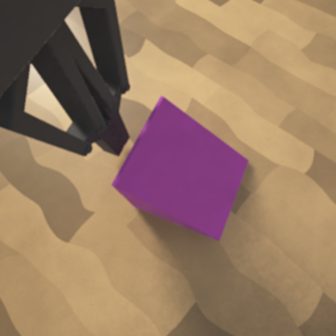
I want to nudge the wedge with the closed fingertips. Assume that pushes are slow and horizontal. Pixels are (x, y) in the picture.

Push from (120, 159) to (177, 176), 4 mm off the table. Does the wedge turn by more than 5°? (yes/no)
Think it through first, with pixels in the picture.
In the picture, it goes mostly right.
The center of mass is at (179, 170). Projected to the push's height, it's at (180, 177).
The push's line passes through the center of mass.
Pushing right, through the center of mass, slides it with almost no turn.
Answer: no
